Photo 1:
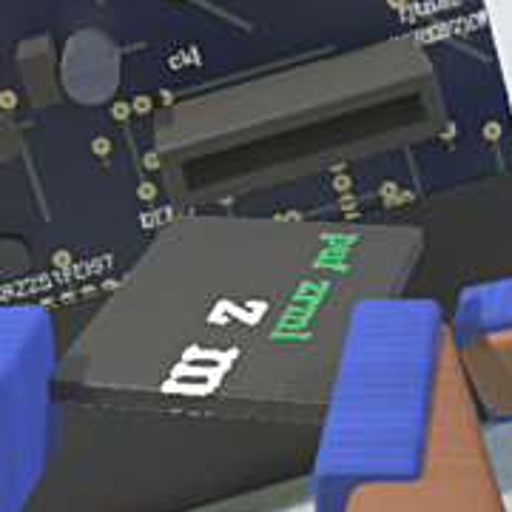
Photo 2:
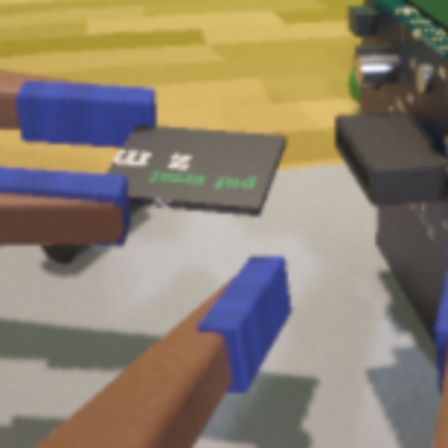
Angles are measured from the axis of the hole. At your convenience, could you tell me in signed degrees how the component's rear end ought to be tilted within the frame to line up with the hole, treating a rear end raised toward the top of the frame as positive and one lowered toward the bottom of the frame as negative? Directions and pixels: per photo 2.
-9°

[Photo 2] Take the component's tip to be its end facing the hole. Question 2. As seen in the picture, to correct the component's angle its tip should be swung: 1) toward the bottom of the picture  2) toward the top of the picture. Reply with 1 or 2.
2

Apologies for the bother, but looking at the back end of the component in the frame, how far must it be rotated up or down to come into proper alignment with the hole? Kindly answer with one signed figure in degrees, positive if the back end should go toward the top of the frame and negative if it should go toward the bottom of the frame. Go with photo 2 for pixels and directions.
-9°

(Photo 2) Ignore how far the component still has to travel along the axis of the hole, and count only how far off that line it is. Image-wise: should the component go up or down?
Up

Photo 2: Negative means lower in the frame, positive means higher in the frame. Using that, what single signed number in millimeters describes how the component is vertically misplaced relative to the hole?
-2 mm

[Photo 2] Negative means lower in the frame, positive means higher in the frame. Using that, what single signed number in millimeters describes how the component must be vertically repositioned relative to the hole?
+2 mm

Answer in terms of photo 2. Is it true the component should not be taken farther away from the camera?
Yes

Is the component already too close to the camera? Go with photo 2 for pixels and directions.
No

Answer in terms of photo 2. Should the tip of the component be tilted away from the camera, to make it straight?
Yes
